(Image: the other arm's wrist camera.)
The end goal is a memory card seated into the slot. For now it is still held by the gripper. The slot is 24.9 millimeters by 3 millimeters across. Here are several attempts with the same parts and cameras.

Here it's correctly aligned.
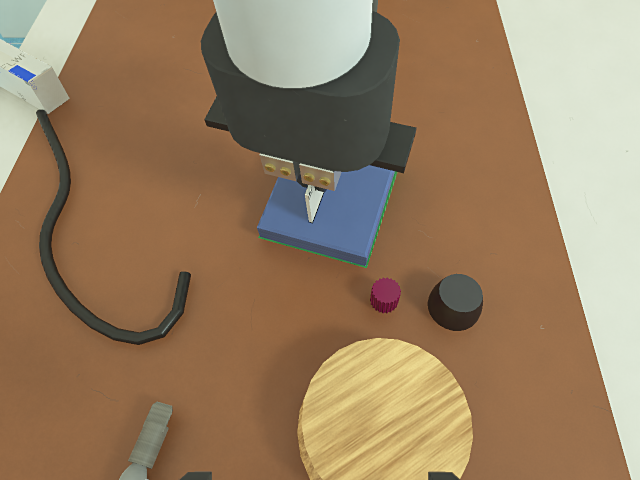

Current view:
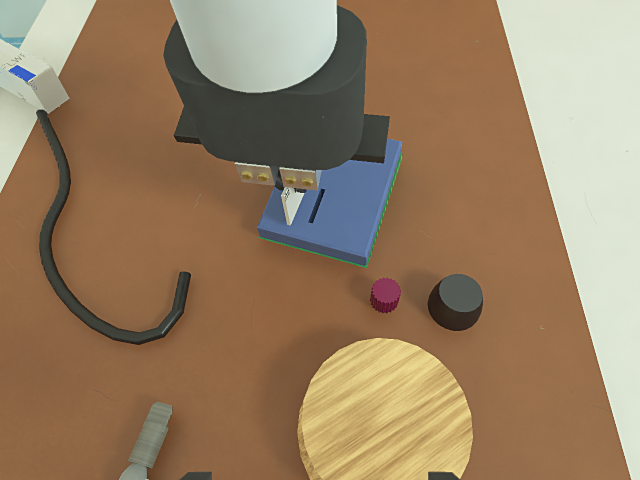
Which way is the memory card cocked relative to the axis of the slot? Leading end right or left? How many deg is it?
Left, 1 degree
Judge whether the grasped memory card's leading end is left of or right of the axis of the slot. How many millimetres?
Left, 12.9 mm
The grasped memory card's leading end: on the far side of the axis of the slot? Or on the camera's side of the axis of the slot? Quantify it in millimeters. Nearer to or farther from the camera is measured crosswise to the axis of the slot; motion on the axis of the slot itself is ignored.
Camera's side, 1.9 mm
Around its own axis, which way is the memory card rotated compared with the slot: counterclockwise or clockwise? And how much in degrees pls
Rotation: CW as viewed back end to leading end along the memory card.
Clockwise, 1 degree
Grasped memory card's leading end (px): (295, 208)
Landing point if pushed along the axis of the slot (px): (296, 211)
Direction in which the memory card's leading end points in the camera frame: [0.05, 0.47, 0.88]

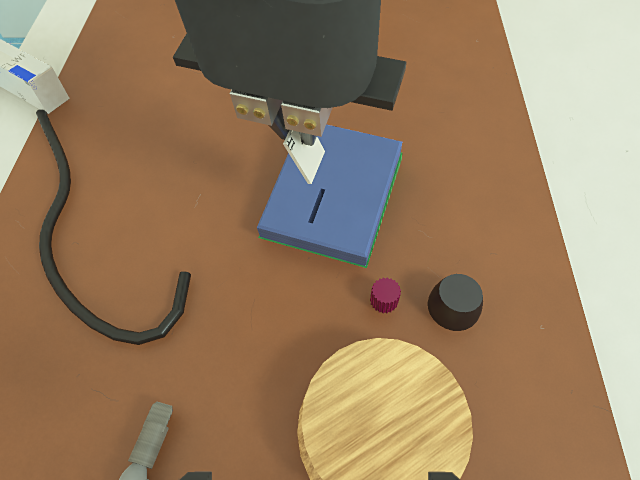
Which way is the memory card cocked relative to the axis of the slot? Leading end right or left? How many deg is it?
Right, 18 degrees
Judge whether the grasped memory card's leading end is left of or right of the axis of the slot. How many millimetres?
Right, 2.5 mm
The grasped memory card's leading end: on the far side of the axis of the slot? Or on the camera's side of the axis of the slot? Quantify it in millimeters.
Far side, 6.2 mm
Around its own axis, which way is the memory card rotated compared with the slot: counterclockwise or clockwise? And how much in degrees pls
Counterclockwise, 1 degree
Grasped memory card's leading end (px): (316, 167)
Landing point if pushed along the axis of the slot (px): (319, 196)
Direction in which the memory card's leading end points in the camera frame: [0.38, 0.55, 0.74]

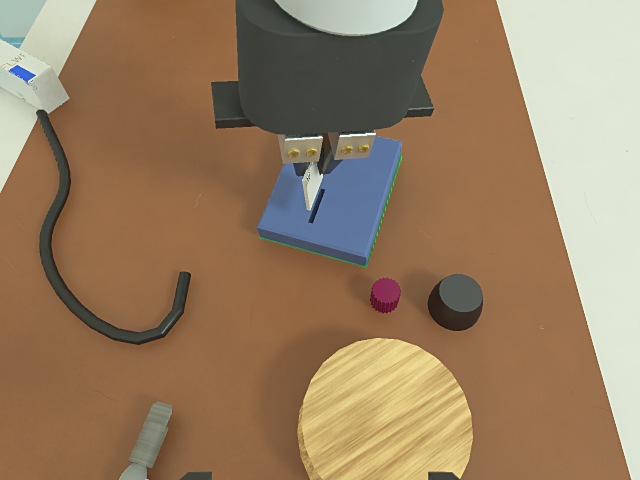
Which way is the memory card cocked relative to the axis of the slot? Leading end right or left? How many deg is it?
0 degrees
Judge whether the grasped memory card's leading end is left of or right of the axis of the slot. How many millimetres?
Left, 0.1 mm
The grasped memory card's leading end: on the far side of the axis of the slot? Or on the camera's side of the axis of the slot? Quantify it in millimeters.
Camera's side, 0.3 mm
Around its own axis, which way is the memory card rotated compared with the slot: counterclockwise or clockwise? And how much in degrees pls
0 degrees
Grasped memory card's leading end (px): (315, 193)
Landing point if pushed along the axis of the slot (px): (316, 206)
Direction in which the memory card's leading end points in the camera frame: [0.05, 0.43, 0.90]

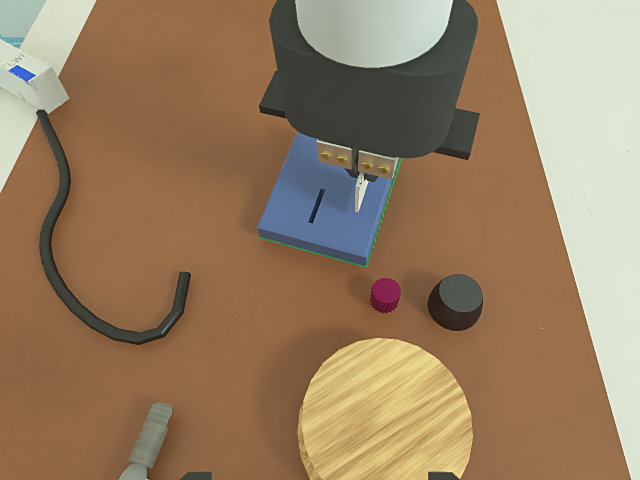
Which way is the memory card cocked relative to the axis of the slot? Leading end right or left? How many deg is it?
0 degrees
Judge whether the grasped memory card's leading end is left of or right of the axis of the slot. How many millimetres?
Right, 27.6 mm
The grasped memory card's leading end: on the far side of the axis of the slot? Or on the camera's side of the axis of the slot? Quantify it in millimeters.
Far side, 2.0 mm
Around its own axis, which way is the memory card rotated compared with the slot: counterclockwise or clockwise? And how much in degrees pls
0 degrees
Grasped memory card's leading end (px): (362, 195)
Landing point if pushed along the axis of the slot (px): (361, 201)
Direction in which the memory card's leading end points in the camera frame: [0.06, 0.39, 0.92]
